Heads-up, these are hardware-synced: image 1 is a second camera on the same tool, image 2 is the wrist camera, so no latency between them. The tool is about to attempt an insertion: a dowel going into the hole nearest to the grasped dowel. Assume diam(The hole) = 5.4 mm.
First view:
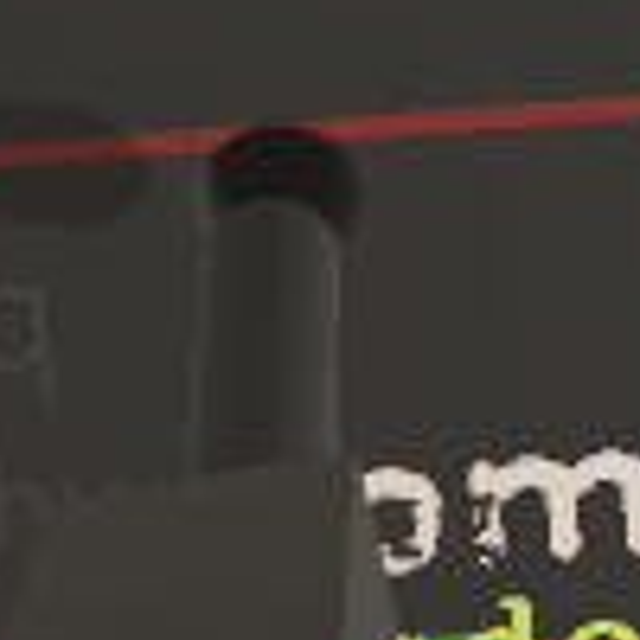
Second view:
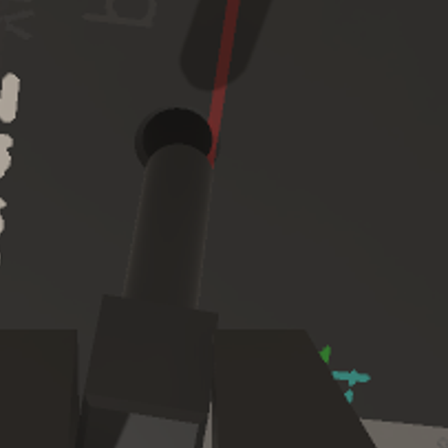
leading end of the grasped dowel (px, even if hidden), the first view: [271, 246]
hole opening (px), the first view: [274, 194]
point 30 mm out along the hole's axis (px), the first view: [258, 626]
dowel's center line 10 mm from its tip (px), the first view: [264, 398]
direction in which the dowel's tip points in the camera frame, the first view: [0.02, -0.50, 0.87]
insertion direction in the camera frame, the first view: [0.01, -0.43, 0.90]
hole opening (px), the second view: [177, 143]
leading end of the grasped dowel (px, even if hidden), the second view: [179, 170]
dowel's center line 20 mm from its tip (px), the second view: [159, 306]
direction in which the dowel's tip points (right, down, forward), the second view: [0.07, -0.40, 0.92]
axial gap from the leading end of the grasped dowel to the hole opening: 4.5 mm
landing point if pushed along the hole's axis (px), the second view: [179, 143]
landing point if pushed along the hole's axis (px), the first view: [273, 191]
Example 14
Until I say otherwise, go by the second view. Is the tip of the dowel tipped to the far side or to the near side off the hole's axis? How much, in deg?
far side, 1.5°
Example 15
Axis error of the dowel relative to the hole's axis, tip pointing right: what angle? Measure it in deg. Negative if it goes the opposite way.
+4.2
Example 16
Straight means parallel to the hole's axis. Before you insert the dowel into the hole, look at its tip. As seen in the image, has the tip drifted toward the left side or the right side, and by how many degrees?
The right side, 4.2 degrees
